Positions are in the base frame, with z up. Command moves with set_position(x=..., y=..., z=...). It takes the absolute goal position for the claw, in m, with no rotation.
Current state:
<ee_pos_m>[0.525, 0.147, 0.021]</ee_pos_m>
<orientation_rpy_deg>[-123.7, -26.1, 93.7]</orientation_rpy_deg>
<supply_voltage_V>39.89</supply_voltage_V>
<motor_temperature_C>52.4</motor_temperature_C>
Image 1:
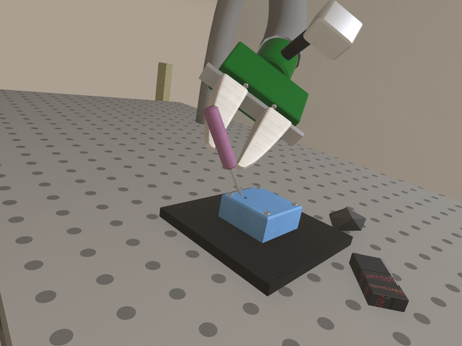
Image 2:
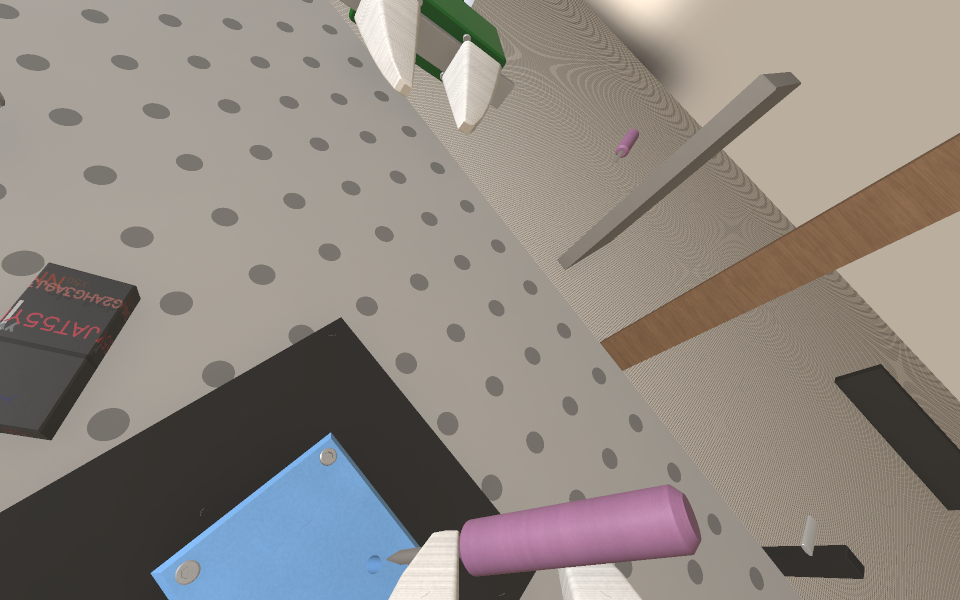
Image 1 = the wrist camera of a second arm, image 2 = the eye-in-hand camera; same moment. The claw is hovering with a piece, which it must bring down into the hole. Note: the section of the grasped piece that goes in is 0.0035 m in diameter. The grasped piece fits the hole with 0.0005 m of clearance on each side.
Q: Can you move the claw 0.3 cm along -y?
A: set_position(x=0.525, y=0.144, z=0.021)
